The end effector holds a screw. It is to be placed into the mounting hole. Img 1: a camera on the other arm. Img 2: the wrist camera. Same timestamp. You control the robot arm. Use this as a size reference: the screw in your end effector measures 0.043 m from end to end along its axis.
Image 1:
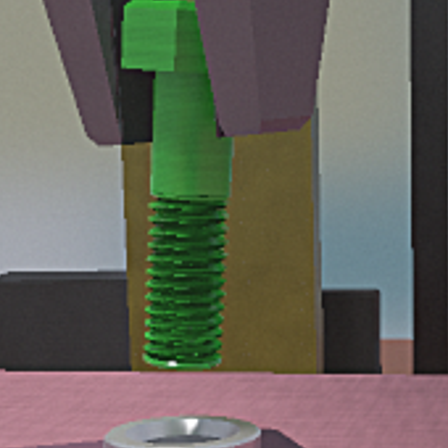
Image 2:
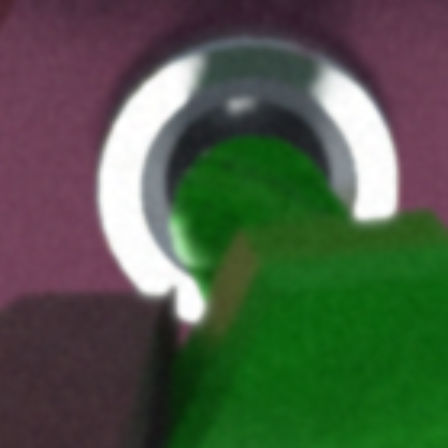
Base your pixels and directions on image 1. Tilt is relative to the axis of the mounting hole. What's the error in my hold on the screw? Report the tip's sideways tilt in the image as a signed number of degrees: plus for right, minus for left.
-4.8°

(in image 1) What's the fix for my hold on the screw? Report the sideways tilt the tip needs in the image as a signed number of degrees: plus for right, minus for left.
4.8°

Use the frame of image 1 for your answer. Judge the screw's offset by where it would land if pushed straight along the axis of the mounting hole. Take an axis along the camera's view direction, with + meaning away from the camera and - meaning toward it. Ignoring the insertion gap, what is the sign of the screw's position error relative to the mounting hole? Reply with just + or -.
+

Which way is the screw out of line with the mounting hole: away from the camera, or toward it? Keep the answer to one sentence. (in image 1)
It is out of line away from the camera.

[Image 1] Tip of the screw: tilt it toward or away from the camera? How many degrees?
Toward, 2.5°

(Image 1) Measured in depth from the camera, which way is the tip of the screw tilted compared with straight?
Away from the camera

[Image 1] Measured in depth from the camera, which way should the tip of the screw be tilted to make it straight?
Toward the camera
